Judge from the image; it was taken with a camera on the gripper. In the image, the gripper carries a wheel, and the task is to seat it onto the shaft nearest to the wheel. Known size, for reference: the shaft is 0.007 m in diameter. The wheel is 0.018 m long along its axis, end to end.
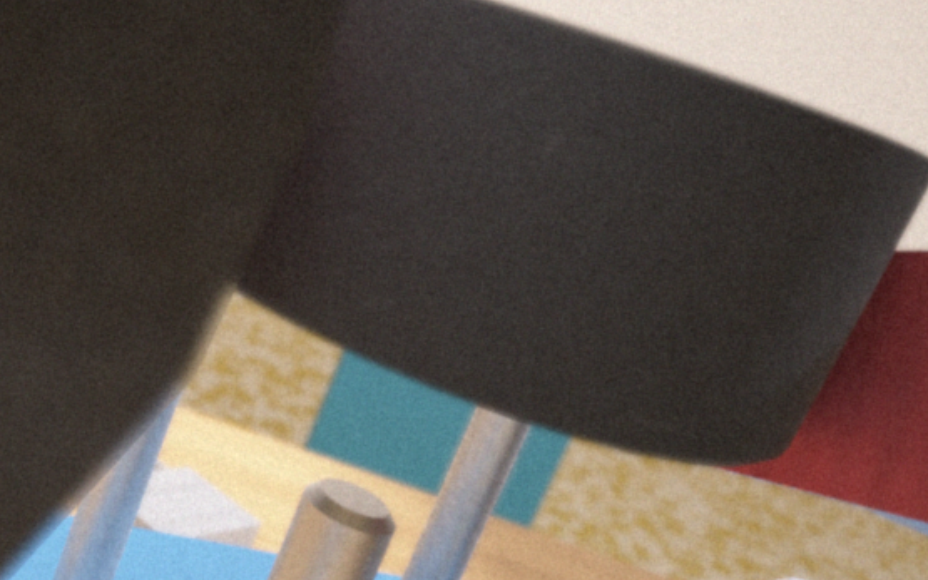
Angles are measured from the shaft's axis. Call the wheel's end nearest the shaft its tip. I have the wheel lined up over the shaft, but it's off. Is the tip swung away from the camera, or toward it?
Away from the camera.
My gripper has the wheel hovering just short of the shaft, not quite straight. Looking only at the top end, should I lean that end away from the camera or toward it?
Away from the camera.
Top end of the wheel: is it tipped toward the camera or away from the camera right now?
toward
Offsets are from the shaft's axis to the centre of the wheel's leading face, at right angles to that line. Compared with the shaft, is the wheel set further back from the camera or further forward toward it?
Further back
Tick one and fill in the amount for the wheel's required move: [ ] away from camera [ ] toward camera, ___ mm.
Toward camera, 1.3 mm
